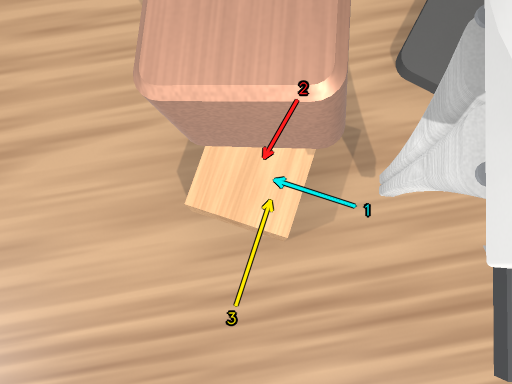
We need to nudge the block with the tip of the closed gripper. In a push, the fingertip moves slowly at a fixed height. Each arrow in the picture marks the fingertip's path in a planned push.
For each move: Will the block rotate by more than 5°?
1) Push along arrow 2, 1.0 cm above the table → No
